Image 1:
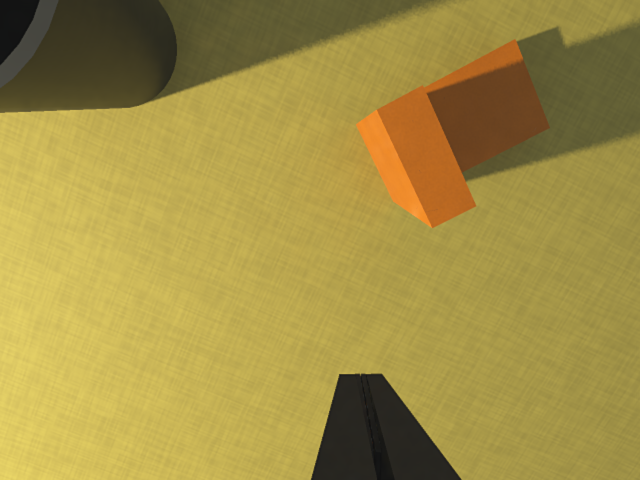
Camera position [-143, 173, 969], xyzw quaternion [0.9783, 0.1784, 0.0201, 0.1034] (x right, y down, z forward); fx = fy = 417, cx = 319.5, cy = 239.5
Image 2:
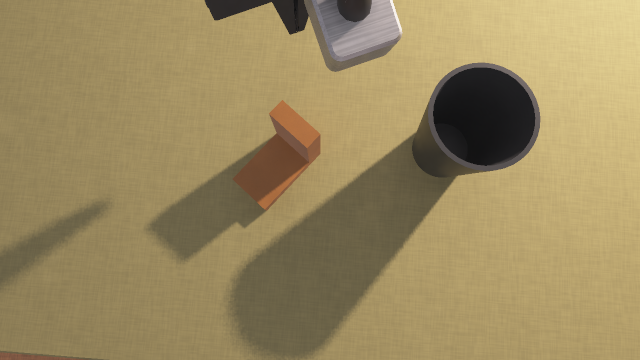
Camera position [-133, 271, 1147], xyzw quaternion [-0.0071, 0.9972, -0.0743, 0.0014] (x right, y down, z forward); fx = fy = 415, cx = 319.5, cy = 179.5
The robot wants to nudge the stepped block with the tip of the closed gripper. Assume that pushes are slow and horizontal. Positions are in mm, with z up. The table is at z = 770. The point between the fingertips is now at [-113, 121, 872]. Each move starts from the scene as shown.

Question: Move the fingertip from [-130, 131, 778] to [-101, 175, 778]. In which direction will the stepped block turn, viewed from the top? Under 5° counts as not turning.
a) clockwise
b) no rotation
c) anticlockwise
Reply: c

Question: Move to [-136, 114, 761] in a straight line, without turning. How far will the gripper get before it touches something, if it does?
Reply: About 105 mm

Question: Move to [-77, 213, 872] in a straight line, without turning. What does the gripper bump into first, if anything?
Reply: Nothing

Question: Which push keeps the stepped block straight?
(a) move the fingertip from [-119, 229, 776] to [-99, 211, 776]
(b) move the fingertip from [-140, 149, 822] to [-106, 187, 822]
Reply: (b)

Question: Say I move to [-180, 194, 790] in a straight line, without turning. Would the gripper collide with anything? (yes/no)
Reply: yes
